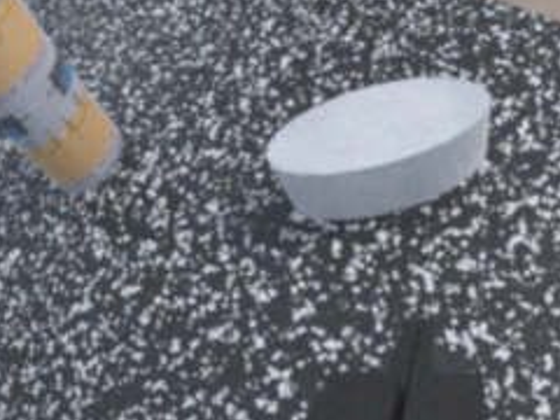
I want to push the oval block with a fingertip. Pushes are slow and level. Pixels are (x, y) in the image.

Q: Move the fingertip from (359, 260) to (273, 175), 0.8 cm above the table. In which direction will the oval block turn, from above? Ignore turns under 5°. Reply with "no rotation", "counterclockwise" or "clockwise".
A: clockwise
